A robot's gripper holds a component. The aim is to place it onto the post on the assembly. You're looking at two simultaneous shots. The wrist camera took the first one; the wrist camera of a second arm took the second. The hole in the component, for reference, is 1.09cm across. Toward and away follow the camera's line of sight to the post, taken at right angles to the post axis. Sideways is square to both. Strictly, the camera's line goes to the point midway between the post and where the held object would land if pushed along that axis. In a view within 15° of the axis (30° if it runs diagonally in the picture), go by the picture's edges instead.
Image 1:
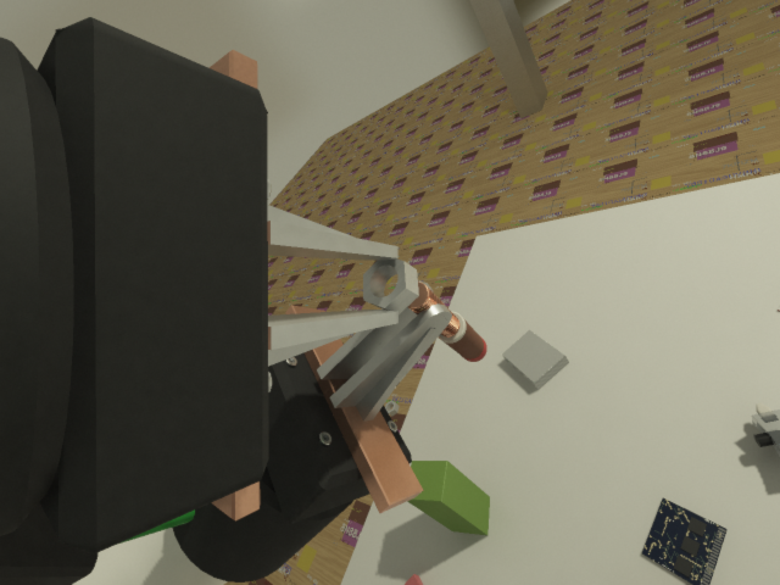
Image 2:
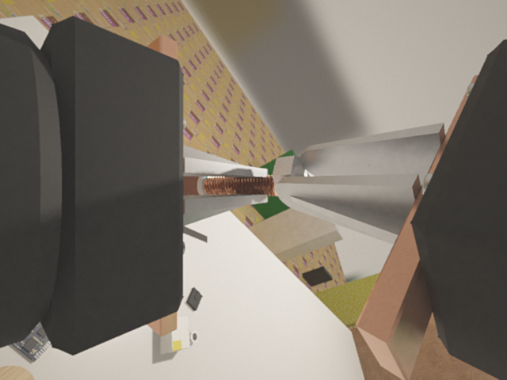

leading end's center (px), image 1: [397, 289]
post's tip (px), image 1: [414, 294]
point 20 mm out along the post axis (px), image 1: [389, 271]
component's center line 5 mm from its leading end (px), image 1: [389, 284]
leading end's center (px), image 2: [281, 176]
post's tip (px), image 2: [277, 185]
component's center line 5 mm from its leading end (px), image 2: [292, 175]
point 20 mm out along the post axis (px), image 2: [321, 185]
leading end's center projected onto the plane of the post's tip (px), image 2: [274, 176]
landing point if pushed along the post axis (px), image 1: [401, 292]
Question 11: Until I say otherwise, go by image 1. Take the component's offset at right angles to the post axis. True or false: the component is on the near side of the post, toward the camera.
False
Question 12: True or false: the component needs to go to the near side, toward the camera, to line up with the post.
True
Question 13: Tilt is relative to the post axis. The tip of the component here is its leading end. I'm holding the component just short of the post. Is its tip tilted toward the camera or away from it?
Toward the camera.
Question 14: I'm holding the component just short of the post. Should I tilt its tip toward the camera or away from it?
Away from the camera.
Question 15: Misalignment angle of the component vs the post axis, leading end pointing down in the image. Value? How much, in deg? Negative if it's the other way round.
-6.9
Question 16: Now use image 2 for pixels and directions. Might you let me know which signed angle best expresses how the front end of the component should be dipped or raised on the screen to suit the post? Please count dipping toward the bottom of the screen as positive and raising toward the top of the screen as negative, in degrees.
-3.0°
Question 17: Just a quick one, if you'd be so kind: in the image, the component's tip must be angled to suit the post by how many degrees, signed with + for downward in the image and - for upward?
-3.0°
